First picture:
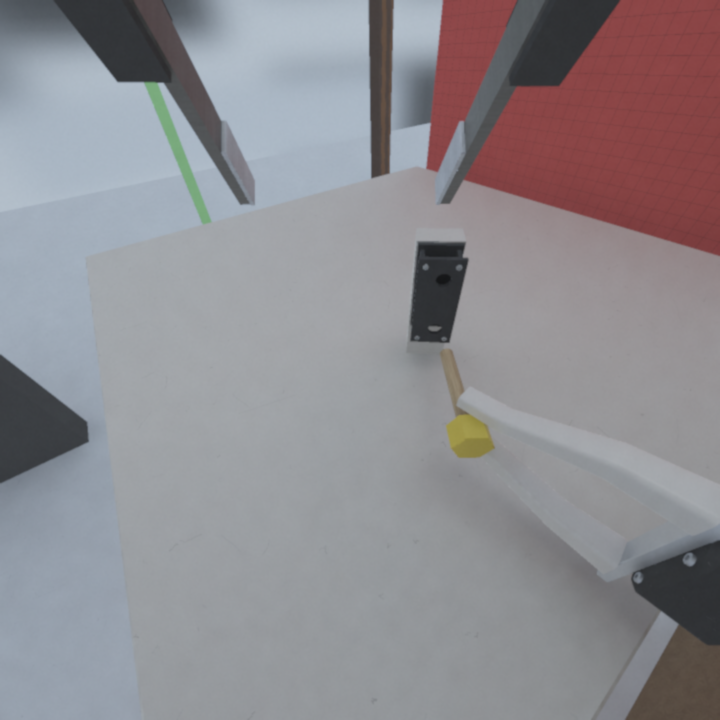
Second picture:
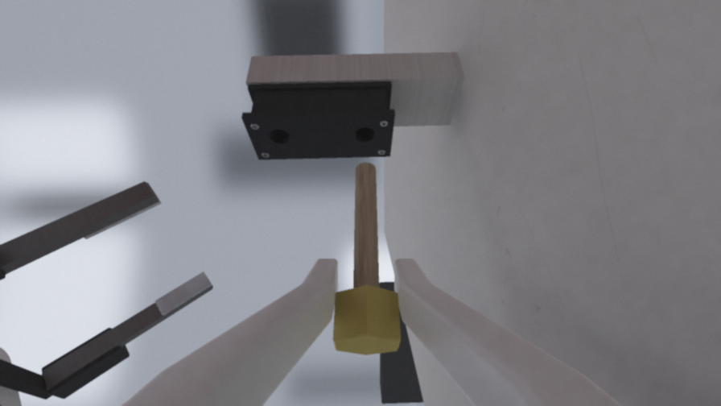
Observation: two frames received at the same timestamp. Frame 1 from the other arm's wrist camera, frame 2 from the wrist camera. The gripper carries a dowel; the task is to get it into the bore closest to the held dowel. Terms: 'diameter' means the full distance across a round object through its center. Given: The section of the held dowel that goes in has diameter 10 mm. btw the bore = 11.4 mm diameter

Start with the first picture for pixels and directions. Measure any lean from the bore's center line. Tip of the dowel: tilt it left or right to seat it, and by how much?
Right by 6.4°
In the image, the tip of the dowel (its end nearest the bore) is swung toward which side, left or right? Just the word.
left
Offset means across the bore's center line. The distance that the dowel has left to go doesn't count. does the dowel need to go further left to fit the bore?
yes
